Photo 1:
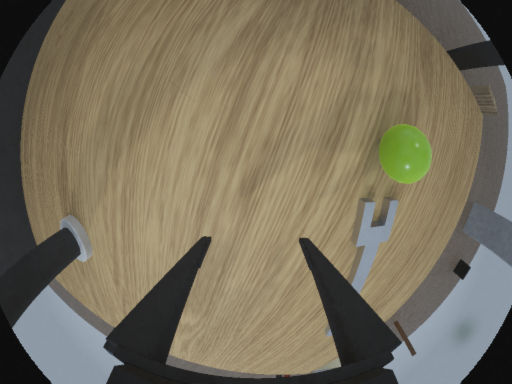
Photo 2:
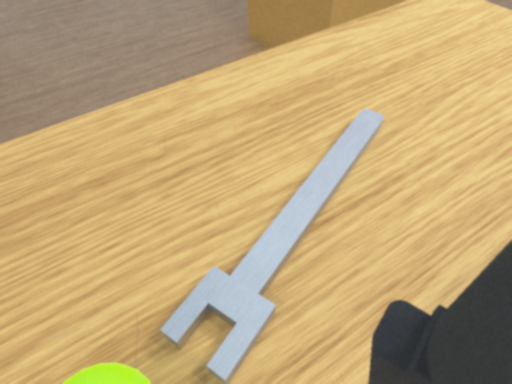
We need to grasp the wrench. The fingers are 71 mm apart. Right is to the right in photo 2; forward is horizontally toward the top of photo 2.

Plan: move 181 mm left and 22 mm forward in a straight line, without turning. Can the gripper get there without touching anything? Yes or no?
No
